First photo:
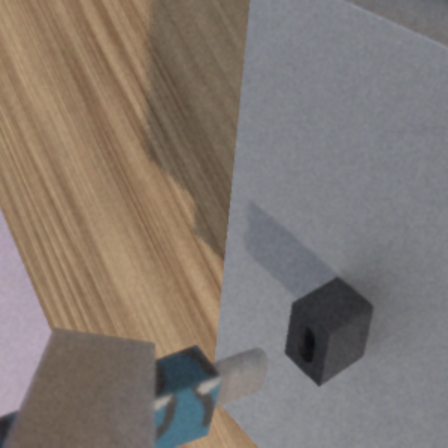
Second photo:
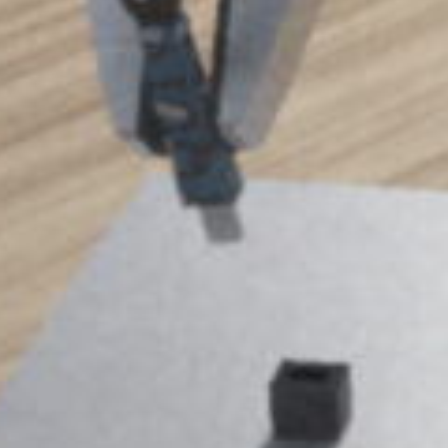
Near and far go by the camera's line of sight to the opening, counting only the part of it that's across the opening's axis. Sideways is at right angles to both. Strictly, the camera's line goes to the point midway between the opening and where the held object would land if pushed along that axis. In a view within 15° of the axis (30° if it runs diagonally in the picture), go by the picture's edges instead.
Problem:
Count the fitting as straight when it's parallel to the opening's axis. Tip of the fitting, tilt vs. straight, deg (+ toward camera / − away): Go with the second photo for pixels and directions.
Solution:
-2°
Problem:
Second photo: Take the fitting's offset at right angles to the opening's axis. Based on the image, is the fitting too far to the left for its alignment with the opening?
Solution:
Yes
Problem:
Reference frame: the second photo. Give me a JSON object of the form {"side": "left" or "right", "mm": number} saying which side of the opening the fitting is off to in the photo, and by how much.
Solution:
{"side": "left", "mm": 8.7}
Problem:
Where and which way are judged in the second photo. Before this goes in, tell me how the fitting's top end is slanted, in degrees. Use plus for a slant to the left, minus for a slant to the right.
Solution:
+10°
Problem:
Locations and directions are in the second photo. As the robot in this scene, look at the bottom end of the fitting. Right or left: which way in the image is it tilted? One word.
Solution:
right
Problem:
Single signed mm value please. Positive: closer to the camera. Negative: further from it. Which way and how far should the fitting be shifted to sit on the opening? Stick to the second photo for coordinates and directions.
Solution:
9.8
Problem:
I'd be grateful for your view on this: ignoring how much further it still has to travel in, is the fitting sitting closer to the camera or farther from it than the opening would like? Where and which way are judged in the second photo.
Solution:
farther
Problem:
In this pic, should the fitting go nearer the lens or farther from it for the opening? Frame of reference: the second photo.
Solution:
Nearer
